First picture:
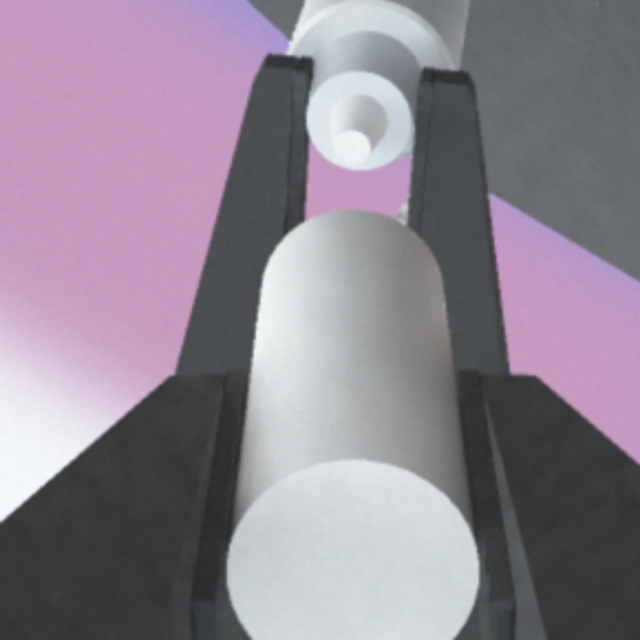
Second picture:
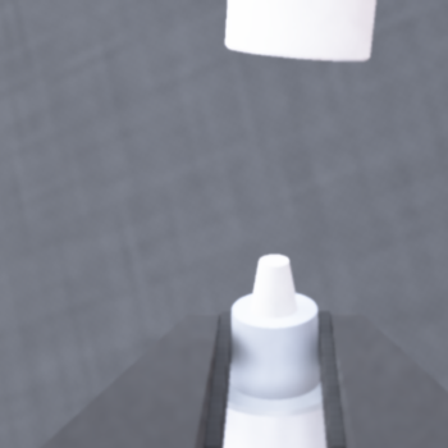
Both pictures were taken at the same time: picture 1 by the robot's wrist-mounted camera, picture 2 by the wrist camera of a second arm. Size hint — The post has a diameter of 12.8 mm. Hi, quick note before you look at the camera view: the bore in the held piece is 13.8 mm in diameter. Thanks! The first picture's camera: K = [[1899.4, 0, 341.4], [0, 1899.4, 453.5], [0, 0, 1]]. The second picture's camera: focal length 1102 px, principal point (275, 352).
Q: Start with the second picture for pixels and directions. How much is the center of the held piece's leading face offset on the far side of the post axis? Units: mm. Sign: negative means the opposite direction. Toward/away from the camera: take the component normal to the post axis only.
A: -3

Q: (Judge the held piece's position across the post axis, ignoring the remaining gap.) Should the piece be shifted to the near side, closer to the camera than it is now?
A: No

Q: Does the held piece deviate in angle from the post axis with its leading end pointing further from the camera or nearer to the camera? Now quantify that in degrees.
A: nearer, 9°

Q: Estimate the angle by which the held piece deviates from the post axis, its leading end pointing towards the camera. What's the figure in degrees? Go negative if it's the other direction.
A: 9
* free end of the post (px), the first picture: (352, 147)
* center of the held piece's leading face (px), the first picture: (352, 295)
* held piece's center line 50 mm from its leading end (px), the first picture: (352, 539)
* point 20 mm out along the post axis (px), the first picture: (330, 231)
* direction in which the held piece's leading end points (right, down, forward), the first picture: [0.00, -0.42, 0.91]
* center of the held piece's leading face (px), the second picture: (297, 53)
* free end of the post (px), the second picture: (274, 260)
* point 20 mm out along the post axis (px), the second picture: (272, 110)
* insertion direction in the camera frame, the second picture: [0.01, 0.89, 0.46]
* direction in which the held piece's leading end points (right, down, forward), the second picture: [-0.08, 0.94, 0.32]
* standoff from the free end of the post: 28 mm
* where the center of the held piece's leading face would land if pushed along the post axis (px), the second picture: (297, 268)
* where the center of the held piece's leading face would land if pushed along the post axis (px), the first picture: (379, 173)
